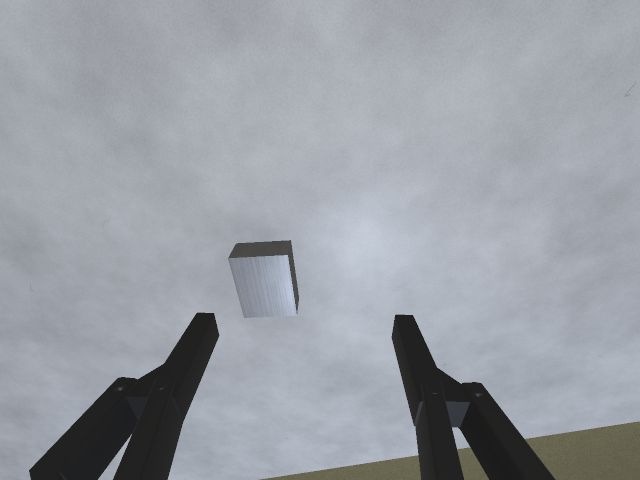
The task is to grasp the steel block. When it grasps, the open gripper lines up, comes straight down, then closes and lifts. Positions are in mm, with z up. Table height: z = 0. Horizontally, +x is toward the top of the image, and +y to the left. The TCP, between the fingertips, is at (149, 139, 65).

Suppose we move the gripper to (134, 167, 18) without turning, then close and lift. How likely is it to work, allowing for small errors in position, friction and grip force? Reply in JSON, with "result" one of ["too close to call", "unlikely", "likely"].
{"result": "too close to call"}

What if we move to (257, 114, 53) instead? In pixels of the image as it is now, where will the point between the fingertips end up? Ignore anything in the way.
(371, 71)

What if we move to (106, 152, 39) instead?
(288, 344)

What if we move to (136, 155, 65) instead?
(273, 345)

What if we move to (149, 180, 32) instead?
(239, 283)

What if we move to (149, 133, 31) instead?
(318, 282)

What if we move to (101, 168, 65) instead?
(255, 387)

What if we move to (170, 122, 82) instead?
(342, 319)

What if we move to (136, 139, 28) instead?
(309, 297)
